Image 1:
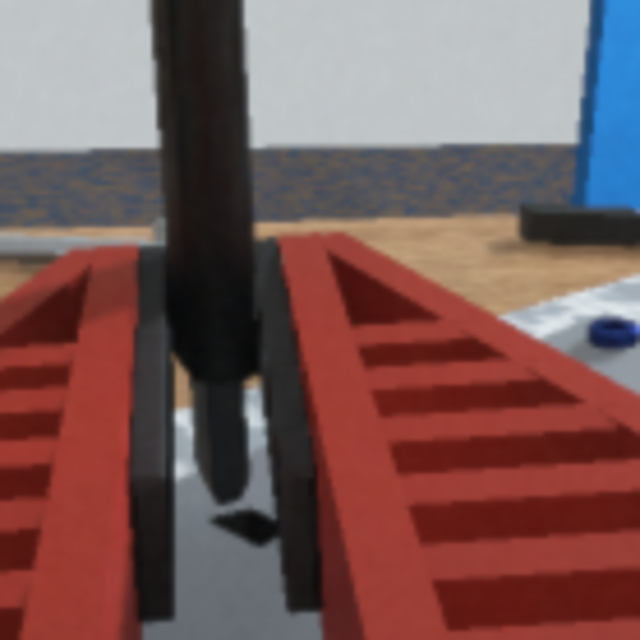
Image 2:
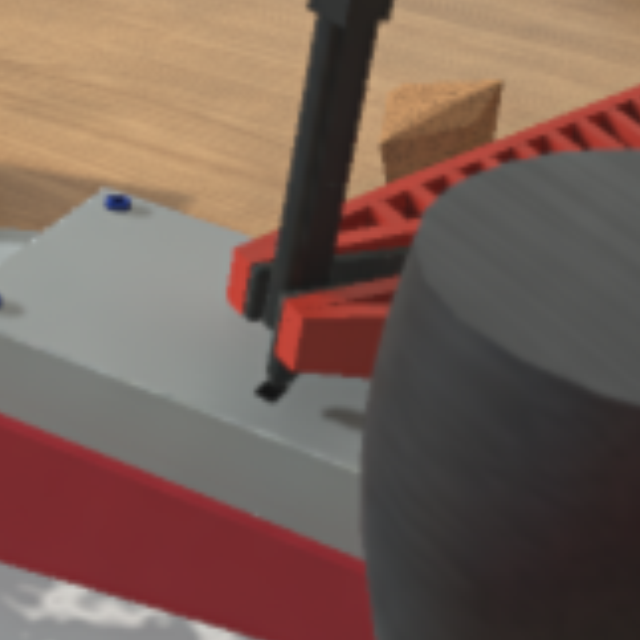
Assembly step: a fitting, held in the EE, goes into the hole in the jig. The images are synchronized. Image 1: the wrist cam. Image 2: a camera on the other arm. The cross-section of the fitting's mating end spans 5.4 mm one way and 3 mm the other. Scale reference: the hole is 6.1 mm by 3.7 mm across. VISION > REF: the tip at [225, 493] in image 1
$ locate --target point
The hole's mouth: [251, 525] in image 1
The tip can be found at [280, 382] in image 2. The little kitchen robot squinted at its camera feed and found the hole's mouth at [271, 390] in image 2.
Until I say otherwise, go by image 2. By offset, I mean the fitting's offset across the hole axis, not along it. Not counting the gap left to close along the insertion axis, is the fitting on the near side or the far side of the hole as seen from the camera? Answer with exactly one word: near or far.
near
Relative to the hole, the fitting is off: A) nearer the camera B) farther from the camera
A
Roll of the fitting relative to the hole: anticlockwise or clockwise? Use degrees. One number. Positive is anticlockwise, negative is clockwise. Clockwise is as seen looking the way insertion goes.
-23
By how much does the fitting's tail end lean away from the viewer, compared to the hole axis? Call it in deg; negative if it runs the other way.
0
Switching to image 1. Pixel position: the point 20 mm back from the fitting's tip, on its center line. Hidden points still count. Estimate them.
[208, 221]
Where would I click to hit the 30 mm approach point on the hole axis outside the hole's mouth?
[228, 112]
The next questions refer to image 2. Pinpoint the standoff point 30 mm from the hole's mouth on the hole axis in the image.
[305, 202]
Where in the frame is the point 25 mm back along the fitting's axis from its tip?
[310, 224]
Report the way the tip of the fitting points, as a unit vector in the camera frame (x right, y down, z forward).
[-0.10, 0.75, 0.66]
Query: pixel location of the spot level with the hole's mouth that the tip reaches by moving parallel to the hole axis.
[277, 397]
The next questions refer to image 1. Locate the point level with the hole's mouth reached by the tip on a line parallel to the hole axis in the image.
[227, 527]
